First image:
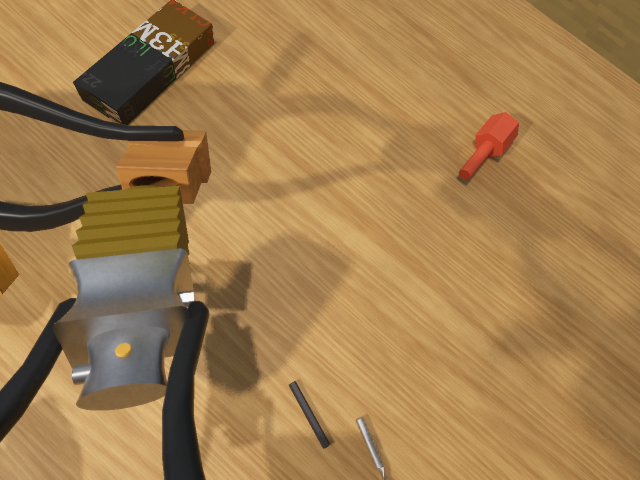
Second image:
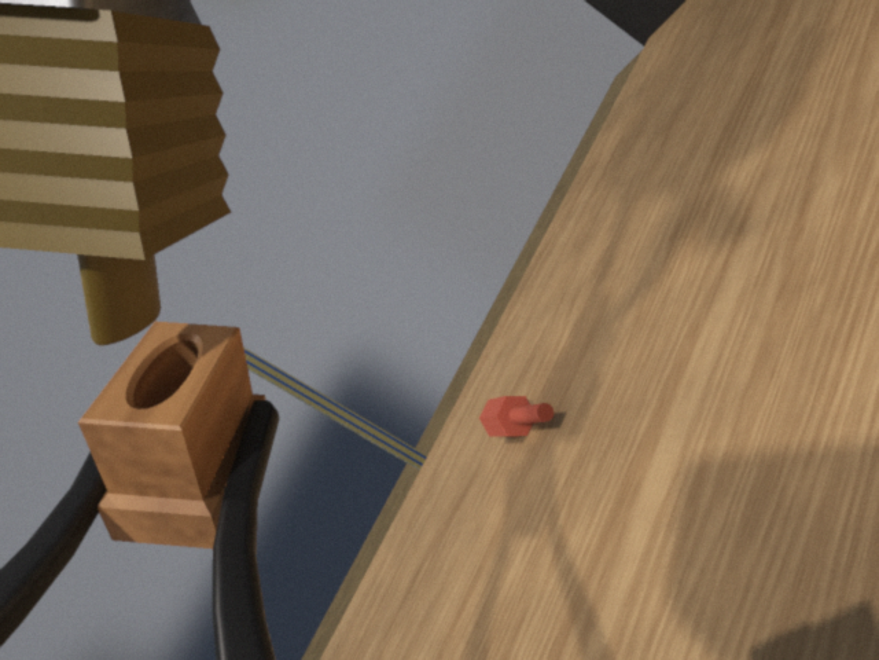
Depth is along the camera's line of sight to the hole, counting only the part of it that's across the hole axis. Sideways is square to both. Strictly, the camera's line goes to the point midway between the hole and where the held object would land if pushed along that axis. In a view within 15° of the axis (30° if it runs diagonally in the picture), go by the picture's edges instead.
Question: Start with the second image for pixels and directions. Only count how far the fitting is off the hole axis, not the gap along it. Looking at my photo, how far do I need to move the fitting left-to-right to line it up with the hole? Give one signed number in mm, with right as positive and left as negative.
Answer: +2.9 mm
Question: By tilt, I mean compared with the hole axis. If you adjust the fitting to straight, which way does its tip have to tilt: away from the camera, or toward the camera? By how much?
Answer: Away from the camera, 11 degrees
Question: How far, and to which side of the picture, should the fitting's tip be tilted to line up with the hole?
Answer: 8° to the right
